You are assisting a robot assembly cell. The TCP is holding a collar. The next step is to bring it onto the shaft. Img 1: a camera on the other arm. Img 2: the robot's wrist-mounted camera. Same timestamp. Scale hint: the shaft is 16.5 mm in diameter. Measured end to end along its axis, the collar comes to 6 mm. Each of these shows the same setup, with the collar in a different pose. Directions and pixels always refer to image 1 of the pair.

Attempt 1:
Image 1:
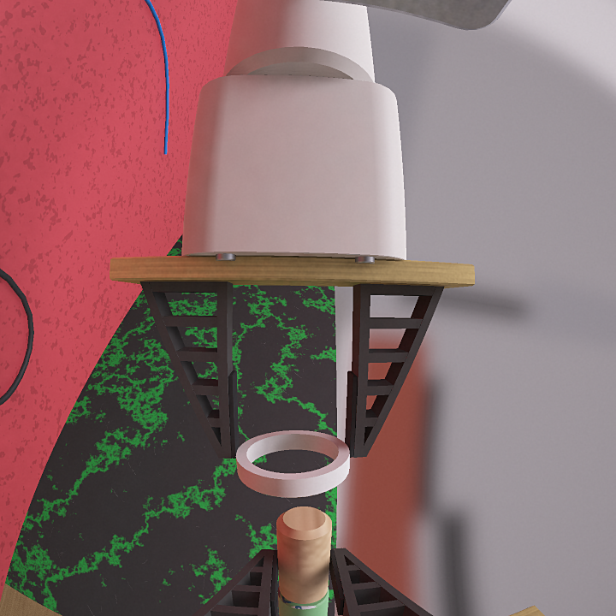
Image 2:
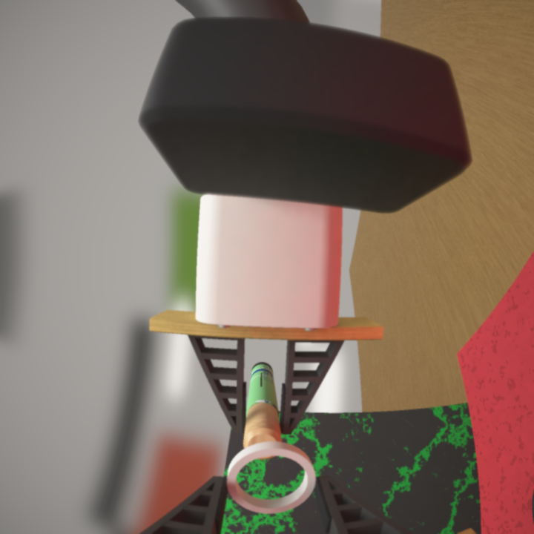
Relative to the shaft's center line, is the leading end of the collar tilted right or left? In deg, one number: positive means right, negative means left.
+2

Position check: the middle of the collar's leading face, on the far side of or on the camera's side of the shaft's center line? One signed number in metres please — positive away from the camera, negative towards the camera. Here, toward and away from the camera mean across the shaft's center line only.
+0.005

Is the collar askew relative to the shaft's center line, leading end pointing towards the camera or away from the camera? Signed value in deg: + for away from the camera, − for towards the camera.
0

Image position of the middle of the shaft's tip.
[304, 518]

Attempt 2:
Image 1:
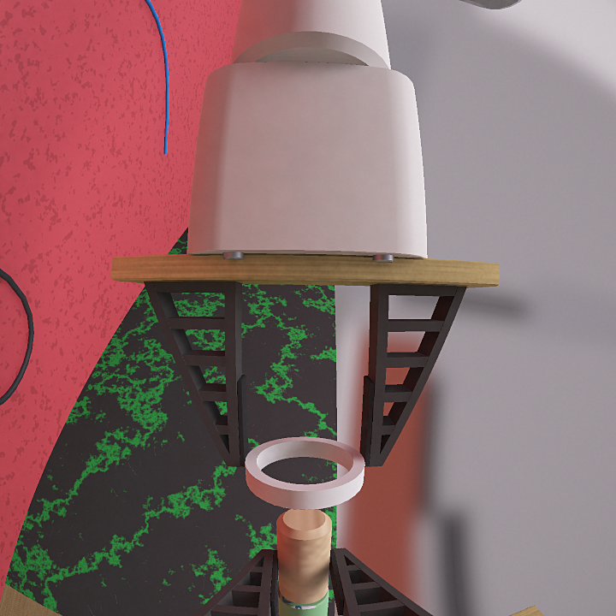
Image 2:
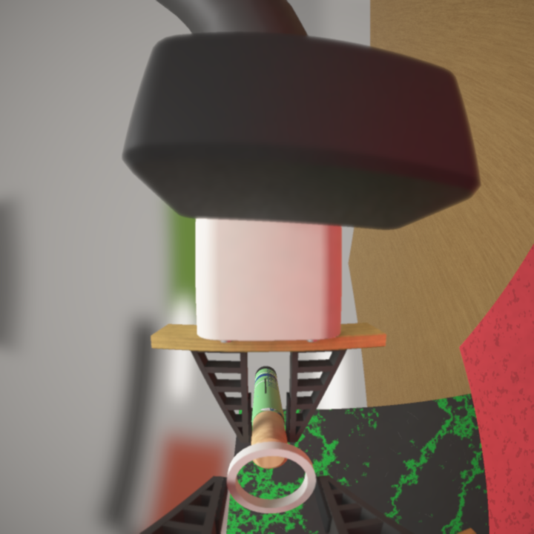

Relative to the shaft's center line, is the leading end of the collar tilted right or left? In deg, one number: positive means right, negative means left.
0

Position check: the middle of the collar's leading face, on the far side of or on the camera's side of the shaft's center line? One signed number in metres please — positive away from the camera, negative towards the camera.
0.000

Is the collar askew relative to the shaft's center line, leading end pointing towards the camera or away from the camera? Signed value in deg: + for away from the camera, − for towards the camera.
0

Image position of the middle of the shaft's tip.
[304, 518]

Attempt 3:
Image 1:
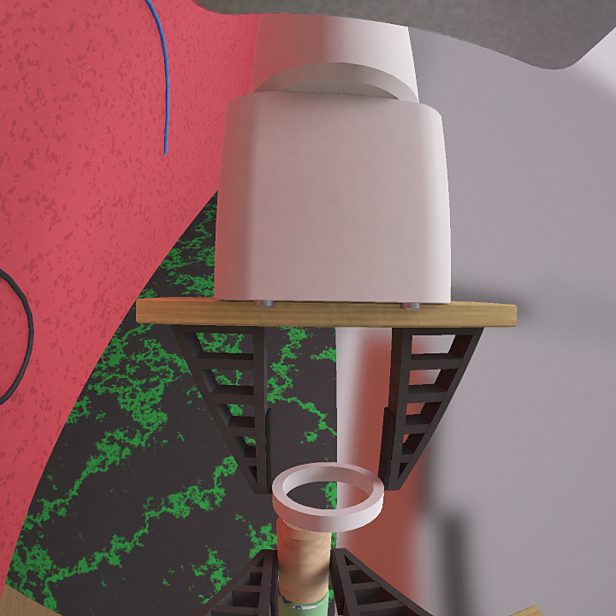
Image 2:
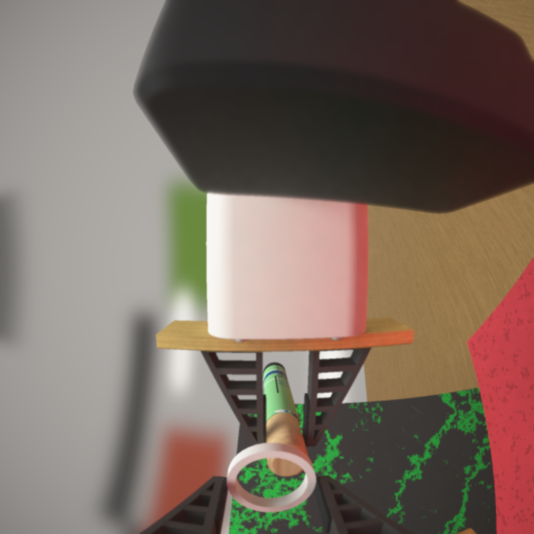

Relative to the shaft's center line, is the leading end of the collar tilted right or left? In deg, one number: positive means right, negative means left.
0

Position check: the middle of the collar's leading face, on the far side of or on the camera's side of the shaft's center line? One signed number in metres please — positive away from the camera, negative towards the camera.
+0.003

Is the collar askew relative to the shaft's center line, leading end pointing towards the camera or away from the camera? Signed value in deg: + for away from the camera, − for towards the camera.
-2

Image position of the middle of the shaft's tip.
[304, 518]

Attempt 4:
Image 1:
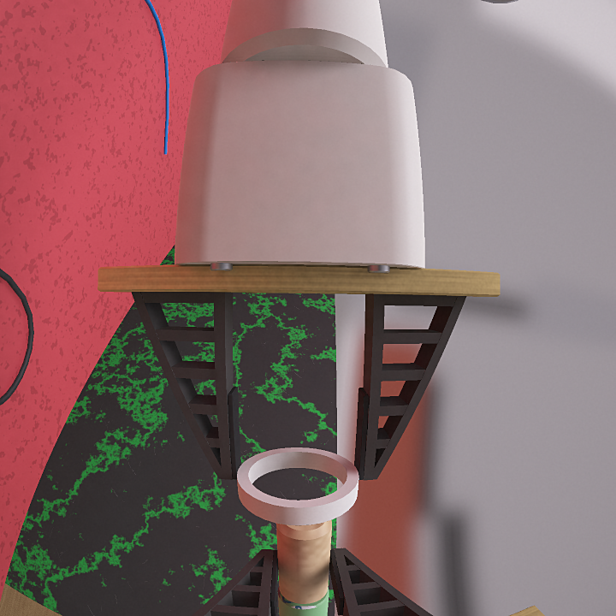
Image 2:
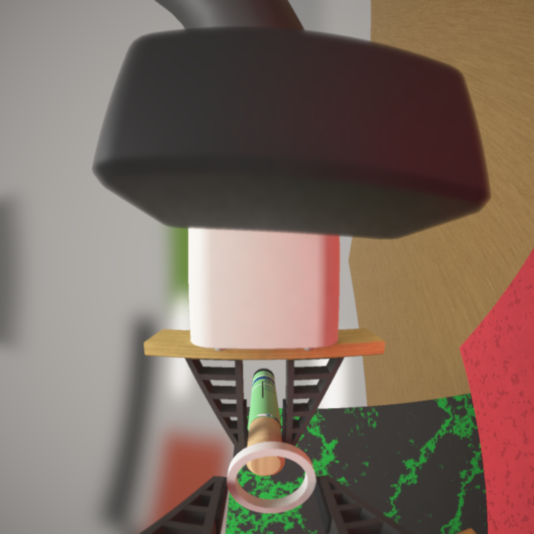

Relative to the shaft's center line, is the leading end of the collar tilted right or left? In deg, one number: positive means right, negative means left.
0

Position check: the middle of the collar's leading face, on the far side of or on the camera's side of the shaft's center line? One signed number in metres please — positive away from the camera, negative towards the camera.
-0.003

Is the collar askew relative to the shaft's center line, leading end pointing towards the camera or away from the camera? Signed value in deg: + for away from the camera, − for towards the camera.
+1

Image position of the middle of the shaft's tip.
[304, 518]
